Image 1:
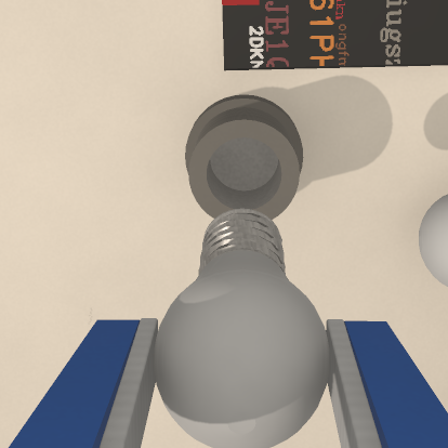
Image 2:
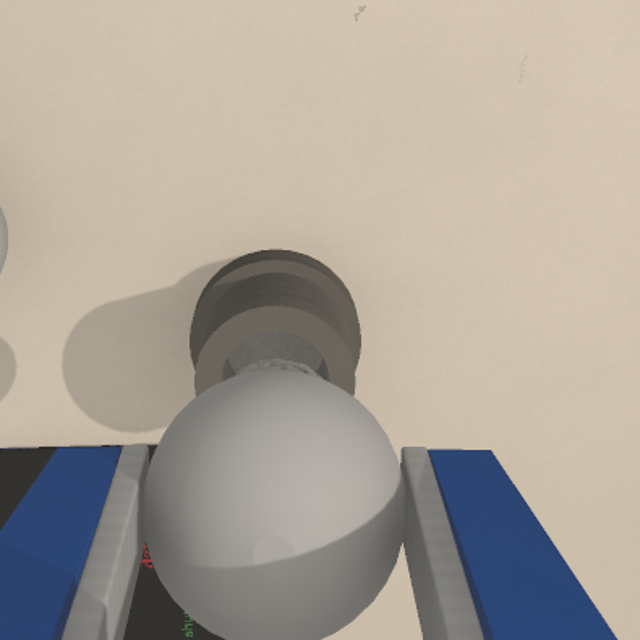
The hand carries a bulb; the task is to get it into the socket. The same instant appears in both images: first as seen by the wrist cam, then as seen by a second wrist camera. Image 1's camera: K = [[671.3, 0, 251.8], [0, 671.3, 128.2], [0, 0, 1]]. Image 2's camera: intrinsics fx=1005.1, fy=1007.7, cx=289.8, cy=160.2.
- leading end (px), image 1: (242, 241)
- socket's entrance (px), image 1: (244, 174)
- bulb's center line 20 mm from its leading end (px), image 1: (242, 313)
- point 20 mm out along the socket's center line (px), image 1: (243, 204)
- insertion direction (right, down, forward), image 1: [-0.01, -0.20, 0.98]
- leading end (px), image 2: (276, 414)
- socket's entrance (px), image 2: (275, 382)
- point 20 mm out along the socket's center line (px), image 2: (274, 451)
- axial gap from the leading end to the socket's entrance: 22.5 mm
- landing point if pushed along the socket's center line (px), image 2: (276, 342)
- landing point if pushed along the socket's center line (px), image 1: (242, 202)
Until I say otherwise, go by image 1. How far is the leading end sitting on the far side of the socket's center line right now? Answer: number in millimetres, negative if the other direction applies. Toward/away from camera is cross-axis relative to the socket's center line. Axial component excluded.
5.9
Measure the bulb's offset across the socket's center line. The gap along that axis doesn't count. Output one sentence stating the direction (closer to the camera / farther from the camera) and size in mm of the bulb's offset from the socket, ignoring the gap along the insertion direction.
The bulb is 5.9 mm farther from the camera.
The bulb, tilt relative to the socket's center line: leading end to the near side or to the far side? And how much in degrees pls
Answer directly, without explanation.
10° to the near side
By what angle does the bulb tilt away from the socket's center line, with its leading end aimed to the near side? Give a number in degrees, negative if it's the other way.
10
